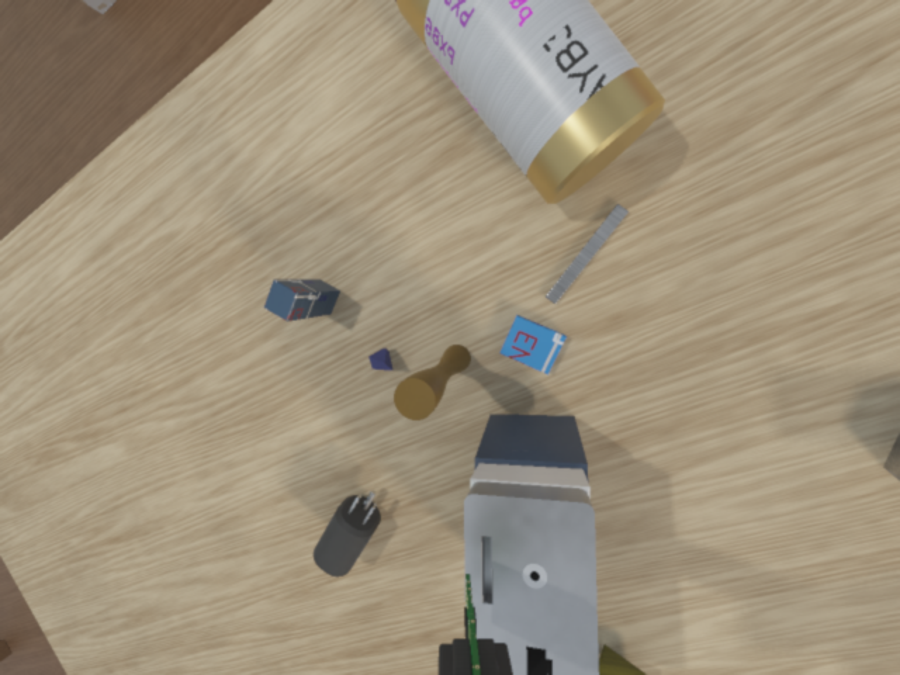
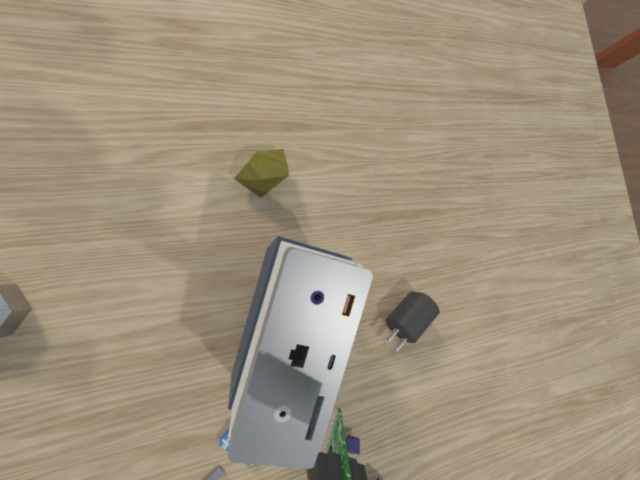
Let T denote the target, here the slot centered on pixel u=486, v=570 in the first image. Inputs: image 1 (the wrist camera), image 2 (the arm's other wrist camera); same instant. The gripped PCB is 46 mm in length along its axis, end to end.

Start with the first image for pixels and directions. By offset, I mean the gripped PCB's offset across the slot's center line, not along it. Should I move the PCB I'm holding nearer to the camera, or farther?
I should move it nearer.

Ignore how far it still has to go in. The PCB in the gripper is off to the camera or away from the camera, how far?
Away from the camera, 6 mm.

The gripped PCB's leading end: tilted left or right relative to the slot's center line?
left

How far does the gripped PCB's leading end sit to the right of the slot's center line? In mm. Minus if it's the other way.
-3

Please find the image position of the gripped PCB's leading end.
(468,606)

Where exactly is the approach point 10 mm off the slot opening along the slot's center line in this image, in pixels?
(483,584)

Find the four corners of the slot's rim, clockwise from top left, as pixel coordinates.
(481,536), (491,537), (492,604), (482,602)

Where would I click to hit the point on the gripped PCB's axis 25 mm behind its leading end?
(473,665)

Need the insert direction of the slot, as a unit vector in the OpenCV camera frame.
[0.24, 0.03, 0.97]

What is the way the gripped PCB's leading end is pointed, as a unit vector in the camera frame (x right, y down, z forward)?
[0.00, 0.01, 1.00]

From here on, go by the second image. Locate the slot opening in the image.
(314,418)

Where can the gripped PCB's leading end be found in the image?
(332,430)

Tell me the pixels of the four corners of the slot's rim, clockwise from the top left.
(318,395), (324,396), (311,440), (304,440)

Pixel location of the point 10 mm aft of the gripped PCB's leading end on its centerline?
(334,445)

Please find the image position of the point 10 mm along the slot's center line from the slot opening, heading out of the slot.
(318,432)

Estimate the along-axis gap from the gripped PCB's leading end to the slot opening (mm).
15 mm

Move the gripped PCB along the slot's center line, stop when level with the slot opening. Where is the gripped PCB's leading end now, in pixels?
(325,410)

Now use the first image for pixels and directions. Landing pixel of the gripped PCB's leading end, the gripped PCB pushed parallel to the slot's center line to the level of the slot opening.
(474,582)

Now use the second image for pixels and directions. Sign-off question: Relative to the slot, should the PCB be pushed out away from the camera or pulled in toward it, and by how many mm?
Out away from the camera, 2 mm

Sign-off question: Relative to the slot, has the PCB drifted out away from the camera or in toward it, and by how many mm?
In toward the camera, 2 mm

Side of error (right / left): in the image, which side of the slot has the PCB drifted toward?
Right

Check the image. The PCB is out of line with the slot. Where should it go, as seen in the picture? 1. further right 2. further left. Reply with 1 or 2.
2

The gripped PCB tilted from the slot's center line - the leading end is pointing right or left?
right

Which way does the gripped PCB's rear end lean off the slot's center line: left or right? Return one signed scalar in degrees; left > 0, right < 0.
+11
